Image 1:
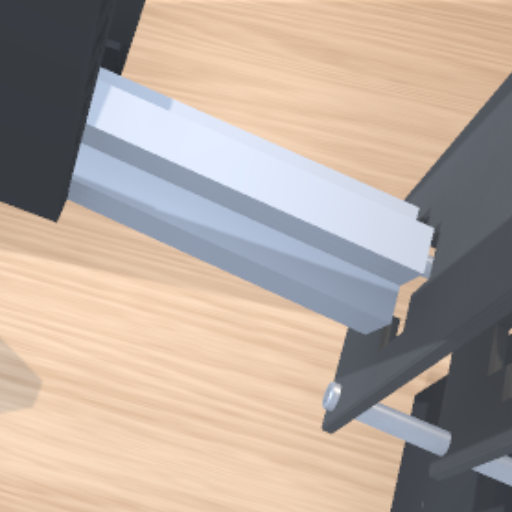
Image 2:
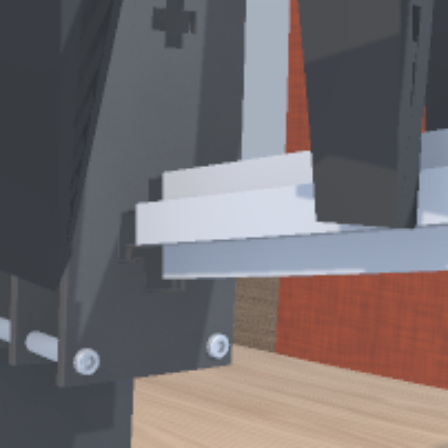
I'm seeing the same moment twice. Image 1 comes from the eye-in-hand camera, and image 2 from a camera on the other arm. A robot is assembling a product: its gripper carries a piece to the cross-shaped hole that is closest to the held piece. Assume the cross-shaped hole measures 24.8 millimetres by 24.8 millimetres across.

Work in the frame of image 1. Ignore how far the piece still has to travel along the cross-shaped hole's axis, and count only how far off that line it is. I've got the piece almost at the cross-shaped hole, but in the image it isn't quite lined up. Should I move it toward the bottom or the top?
bottom
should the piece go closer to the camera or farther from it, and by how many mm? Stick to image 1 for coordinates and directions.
farther from the camera, 2.6 mm
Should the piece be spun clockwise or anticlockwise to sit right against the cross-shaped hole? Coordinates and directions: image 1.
anticlockwise
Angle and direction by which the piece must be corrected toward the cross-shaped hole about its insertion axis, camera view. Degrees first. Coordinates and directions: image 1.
4° counterclockwise
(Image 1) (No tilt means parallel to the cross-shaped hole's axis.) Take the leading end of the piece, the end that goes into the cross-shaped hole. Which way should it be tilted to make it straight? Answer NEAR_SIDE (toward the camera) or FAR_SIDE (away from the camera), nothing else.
NEAR_SIDE
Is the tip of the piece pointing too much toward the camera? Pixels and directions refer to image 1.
No
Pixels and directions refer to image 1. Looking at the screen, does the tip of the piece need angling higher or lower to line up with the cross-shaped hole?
Higher
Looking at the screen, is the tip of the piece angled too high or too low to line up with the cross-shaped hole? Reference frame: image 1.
Too low
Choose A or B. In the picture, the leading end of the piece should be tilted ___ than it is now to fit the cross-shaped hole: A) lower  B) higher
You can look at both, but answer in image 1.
B
